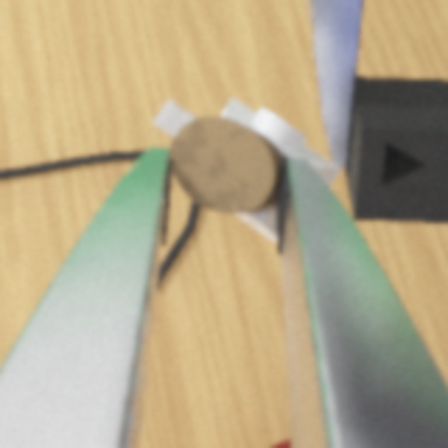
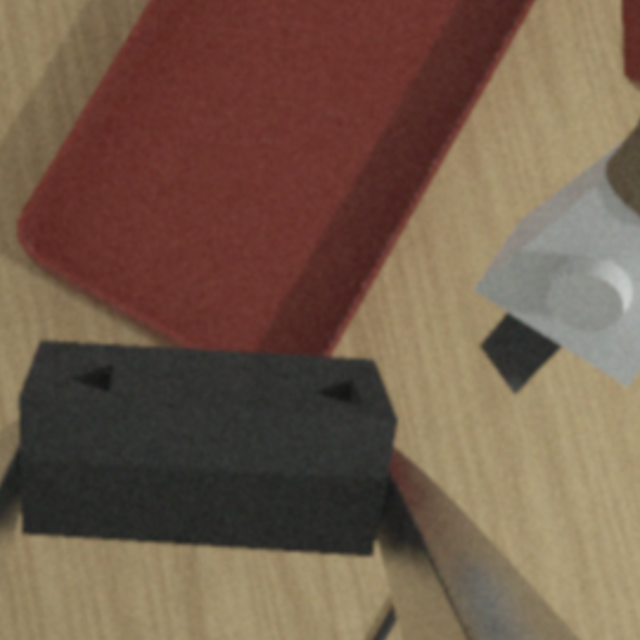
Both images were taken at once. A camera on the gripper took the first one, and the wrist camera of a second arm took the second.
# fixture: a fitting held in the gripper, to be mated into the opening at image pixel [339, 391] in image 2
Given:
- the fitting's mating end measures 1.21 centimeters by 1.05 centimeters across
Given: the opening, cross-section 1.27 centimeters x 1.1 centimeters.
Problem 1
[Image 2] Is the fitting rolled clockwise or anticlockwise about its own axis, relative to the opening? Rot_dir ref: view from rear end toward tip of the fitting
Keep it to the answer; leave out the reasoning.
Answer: clockwise
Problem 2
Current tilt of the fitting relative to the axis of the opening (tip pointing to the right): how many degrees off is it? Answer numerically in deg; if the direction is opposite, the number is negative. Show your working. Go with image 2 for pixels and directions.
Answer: Tip at (509,366)
30 mm back along its center line: (598,269)
If it were straight, that would be at (545,217)
The difference has a component of 55.9 px to the right
At about 6.19 px/mm, that's 55.9 / 6.19 = 9.0 mm
Its rear end leans asin(9.0 / 30) = 17° that way, so its tip points to the left
Answer: -17
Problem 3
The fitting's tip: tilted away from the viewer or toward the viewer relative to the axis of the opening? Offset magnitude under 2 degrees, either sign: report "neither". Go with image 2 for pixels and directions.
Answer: away
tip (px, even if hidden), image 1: (271,175)
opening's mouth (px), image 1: (398,164)
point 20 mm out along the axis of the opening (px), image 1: (409,205)
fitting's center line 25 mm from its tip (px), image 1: (257,172)
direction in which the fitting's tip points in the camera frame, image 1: [0.19, 0.13, 0.97]
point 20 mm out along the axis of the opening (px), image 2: (353,298)
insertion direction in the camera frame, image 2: [-0.04, 0.89, 0.45]
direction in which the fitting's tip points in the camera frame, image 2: [-0.17, 0.53, 0.83]
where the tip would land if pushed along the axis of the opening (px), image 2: (501,399)
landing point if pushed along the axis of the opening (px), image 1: (270,161)
